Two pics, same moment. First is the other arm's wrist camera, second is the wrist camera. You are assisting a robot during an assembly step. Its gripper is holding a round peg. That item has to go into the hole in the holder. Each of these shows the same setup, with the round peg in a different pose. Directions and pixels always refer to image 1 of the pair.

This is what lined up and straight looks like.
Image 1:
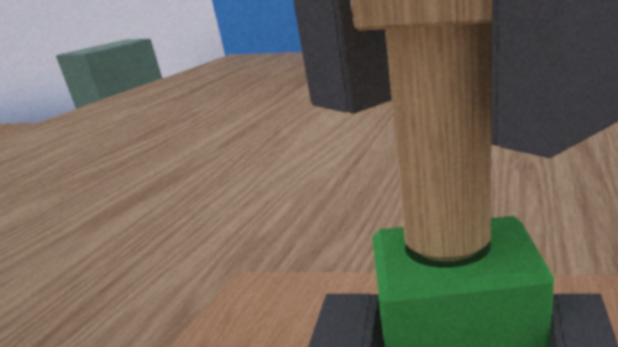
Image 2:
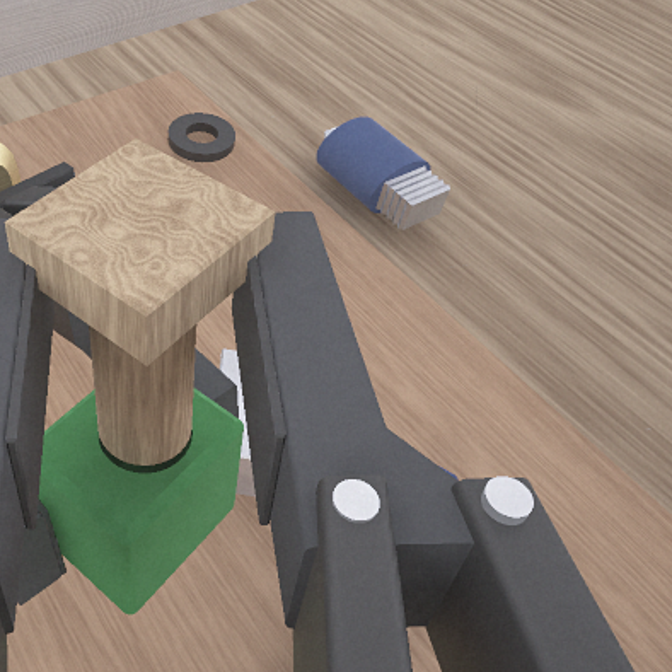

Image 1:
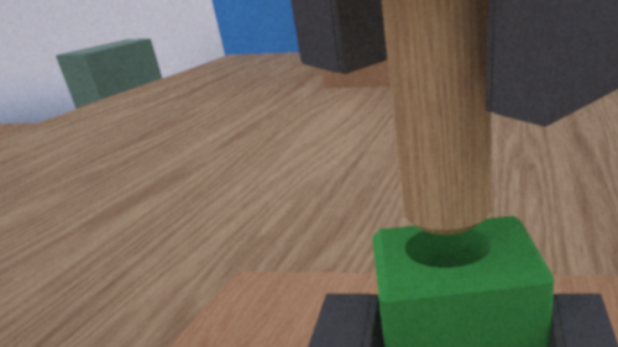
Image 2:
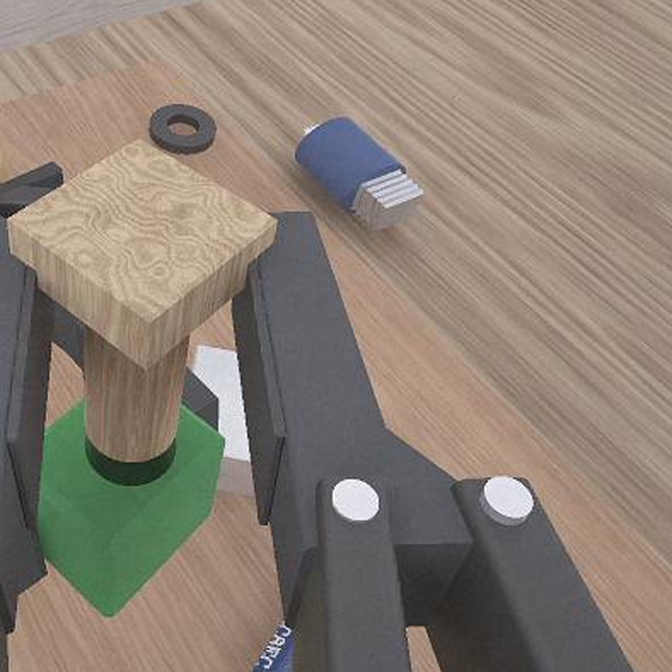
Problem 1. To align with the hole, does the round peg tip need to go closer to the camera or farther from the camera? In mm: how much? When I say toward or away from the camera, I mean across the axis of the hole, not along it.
0.0 mm

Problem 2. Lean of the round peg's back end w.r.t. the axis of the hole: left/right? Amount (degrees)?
0 degrees

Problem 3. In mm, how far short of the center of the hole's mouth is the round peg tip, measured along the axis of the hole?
5.7 mm

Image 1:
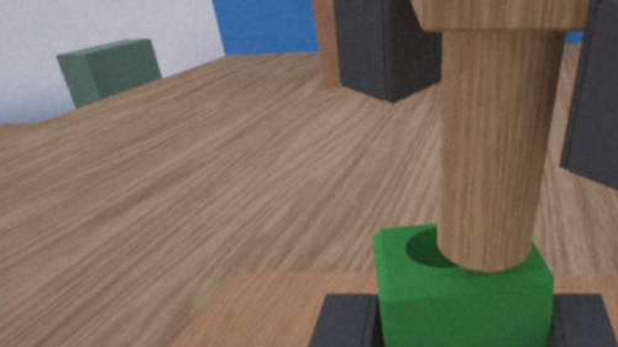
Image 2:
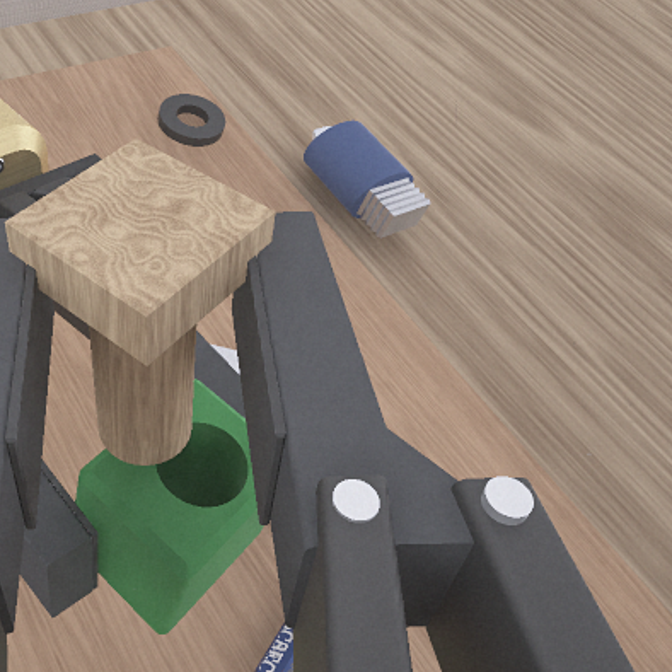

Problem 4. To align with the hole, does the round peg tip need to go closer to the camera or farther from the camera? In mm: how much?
9.2 mm farther

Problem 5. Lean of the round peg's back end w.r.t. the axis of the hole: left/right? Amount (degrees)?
4 degrees right

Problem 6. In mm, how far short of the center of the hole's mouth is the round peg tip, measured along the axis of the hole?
3.8 mm
